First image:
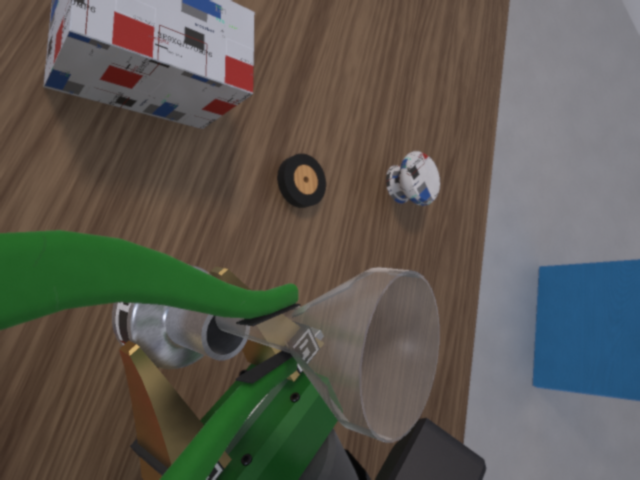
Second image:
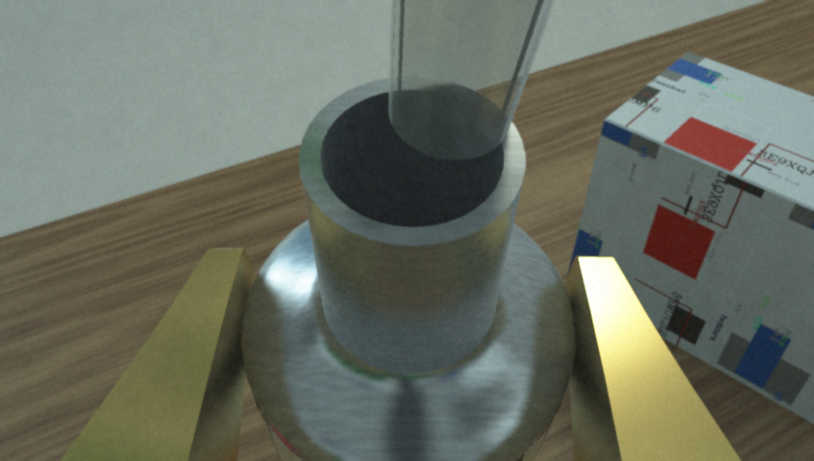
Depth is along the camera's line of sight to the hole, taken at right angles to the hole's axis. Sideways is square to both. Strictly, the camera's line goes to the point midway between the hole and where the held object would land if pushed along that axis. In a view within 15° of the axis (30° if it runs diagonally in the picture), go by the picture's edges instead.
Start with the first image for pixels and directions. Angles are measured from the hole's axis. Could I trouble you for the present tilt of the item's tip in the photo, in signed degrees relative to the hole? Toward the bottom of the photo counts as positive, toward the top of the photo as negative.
+2.0°
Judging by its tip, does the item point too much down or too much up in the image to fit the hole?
down
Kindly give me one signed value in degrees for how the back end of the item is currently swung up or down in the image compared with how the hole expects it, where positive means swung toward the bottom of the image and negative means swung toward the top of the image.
-2.0°
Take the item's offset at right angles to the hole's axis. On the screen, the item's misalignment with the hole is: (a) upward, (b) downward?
(a) upward
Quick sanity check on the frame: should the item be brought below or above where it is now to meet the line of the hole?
Below
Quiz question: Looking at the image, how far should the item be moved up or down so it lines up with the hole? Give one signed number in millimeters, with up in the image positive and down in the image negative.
-5.7 mm
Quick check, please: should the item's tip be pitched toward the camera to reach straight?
No
